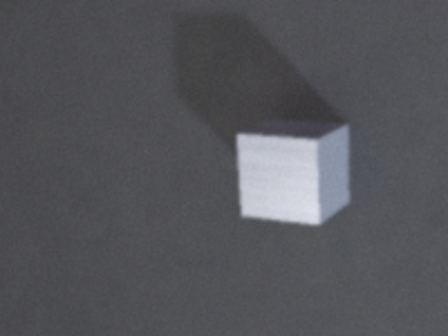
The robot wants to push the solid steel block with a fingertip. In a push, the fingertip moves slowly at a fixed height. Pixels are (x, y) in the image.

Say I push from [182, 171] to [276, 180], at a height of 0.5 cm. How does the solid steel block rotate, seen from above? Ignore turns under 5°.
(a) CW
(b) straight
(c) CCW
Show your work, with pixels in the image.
In the image, it goes mostly right.
The center of mass is at [294, 169]. Projected to the push's height, it's at [302, 165].
The push's line passes below the center of mass.
Pushing right, below the center of mass, turns it counterclockwise.
Answer: c
